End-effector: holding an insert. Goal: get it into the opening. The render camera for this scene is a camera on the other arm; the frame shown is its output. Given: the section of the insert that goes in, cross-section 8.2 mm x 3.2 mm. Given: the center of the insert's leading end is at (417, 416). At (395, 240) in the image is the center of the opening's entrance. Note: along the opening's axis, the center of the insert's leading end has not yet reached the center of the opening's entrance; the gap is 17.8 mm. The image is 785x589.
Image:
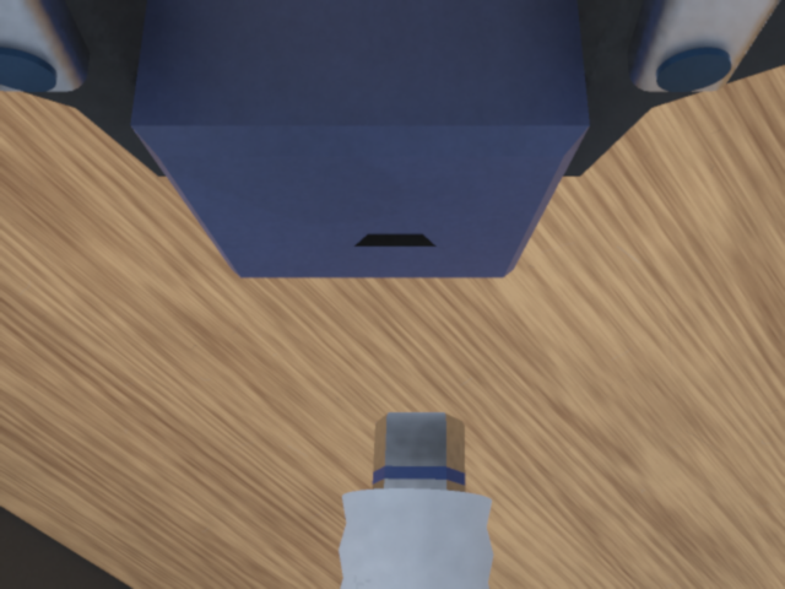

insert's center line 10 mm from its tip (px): (416, 535)
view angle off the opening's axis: 68°
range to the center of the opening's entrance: 6.6 cm
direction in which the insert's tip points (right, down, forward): [0.03, -0.91, 0.41]
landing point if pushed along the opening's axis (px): (415, 231)
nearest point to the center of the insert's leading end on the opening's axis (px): (395, 419)
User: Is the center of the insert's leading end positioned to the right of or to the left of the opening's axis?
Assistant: right
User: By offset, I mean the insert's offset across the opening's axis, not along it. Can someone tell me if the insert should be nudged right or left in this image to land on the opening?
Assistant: It should be nudged left.
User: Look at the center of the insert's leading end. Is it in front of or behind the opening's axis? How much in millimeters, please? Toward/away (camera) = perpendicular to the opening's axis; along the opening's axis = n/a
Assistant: in front, 2 mm
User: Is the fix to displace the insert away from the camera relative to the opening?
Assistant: Yes
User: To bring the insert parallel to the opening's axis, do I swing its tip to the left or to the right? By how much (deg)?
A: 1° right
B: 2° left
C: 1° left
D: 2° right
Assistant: B
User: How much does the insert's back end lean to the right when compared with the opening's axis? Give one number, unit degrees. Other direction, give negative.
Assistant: -2
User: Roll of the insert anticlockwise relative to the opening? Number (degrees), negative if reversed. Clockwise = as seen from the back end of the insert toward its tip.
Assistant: 7
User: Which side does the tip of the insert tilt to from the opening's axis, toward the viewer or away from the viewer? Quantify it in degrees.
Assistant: away, 7°
